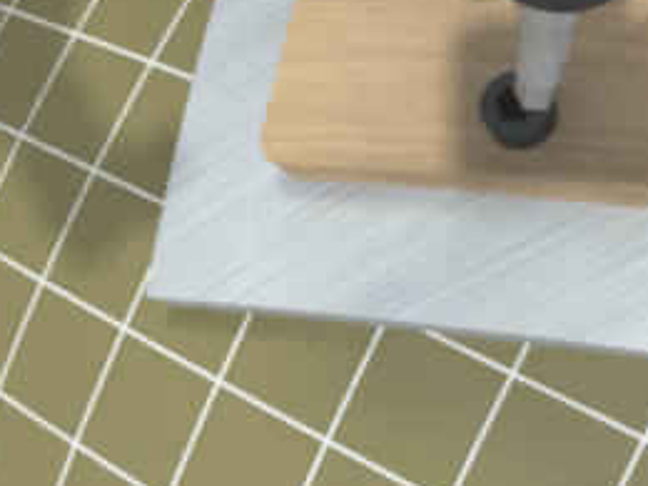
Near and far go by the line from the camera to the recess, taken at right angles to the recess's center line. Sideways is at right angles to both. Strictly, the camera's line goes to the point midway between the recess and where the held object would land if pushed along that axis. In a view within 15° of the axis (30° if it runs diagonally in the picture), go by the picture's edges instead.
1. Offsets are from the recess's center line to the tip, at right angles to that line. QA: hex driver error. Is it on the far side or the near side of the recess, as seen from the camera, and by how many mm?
Near side, 4.7 mm

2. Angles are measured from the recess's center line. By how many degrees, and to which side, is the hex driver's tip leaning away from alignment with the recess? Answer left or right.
13 degrees, left

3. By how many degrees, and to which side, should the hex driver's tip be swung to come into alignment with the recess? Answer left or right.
13 degrees, right

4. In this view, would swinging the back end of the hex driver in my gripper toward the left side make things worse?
No

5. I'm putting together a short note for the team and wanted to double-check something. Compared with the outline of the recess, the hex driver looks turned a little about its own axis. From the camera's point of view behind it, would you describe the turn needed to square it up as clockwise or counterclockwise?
Clockwise

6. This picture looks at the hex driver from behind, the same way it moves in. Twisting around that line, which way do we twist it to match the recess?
Clockwise.

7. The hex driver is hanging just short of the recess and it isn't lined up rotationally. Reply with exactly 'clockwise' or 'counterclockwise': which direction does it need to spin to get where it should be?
clockwise

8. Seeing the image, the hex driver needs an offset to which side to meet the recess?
The left

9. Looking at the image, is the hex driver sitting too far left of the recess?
No
